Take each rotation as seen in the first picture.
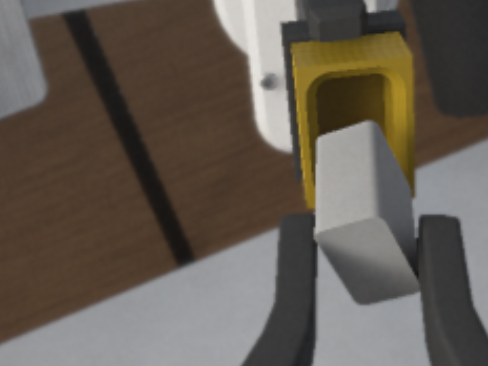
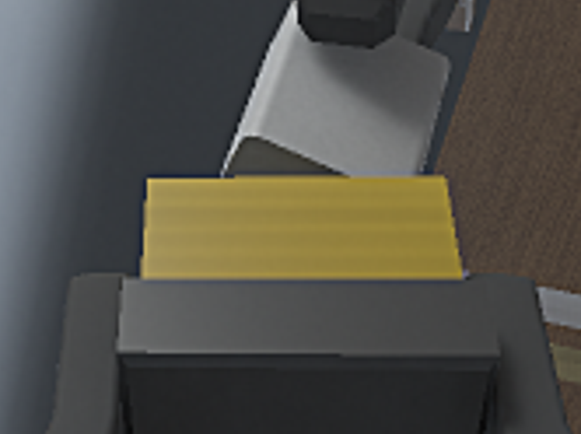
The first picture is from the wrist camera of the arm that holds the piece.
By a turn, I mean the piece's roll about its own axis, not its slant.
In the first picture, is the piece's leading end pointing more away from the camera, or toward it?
Away
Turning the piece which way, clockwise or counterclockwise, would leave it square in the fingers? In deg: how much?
Clockwise, 23°
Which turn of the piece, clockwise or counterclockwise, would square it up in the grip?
Clockwise
